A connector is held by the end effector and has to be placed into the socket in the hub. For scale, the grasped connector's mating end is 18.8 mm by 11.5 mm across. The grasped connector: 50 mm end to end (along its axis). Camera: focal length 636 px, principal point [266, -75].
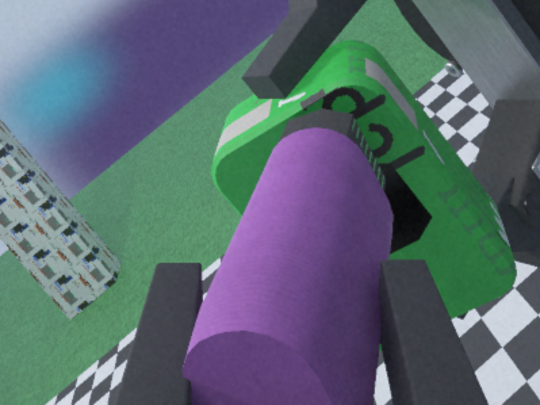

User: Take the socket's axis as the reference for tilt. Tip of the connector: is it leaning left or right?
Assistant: Right.
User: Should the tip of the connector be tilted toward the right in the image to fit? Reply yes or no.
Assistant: no
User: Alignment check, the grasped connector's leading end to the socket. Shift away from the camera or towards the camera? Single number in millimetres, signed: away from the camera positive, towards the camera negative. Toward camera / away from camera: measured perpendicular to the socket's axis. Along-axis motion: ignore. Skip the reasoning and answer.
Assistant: 12.6
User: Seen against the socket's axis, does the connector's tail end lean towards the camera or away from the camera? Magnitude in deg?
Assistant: 4° towards
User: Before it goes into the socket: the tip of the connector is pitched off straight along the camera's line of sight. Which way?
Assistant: Away from the lens
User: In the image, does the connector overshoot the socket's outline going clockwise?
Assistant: Yes.
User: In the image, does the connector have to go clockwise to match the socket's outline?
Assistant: No.
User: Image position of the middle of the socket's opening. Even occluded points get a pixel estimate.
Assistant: [383, 205]
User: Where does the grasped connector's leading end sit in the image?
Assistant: [340, 155]
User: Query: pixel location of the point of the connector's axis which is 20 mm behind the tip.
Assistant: [320, 229]
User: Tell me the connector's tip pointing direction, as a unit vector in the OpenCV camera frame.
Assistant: [0.26, -0.21, 0.94]
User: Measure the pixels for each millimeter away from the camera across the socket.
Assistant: 4.5
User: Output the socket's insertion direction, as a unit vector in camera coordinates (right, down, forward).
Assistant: [0.12, -0.27, 0.96]
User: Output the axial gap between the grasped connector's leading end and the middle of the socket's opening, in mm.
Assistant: 2.8
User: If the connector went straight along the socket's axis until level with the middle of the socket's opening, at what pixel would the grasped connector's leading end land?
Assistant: [340, 146]
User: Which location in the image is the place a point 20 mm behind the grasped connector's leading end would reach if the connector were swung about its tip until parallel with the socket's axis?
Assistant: [339, 239]
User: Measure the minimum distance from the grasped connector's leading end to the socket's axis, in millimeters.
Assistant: 14.6
